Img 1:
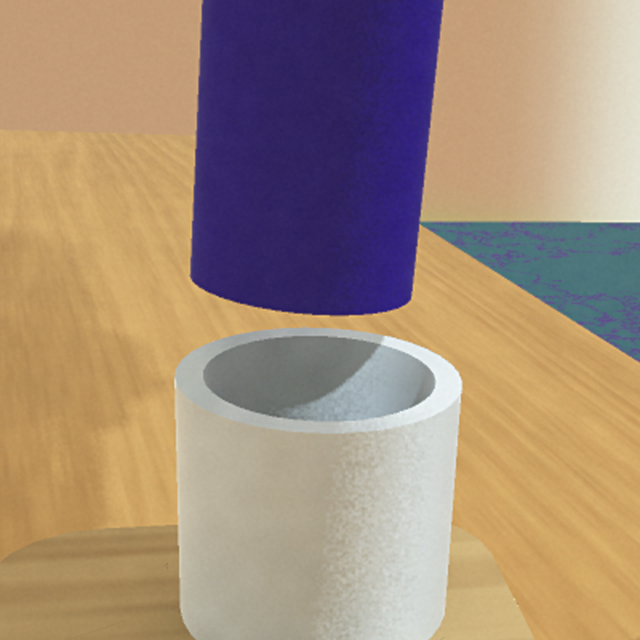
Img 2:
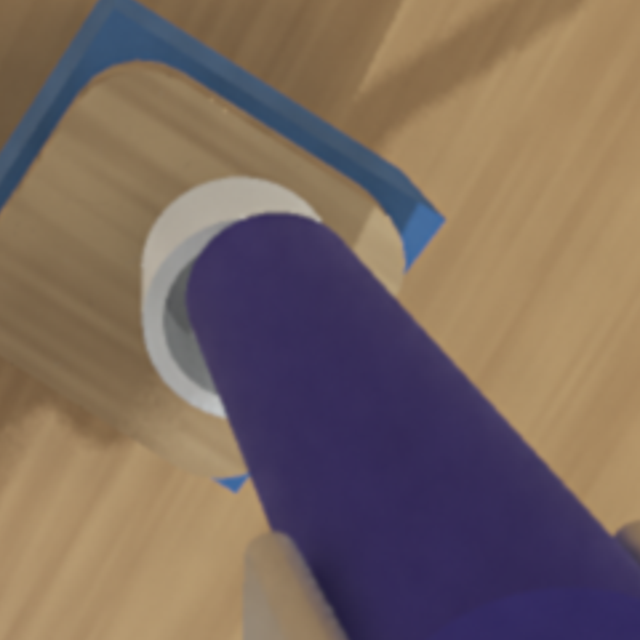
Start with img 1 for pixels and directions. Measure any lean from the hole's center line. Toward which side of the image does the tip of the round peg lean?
Left
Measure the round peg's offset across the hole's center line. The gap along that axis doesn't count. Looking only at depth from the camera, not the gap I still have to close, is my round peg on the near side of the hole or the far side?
It's on the far side.
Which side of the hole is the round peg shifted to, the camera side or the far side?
The far side, 6.0 mm.
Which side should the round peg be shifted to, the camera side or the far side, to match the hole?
The camera side, 6.0 mm.
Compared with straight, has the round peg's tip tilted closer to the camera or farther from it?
Closer to the camera.
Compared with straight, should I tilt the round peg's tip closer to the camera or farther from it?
Farther from the camera.
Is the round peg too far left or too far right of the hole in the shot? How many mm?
Left, 2.2 mm
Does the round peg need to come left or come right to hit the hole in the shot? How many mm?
Right, 2.2 mm
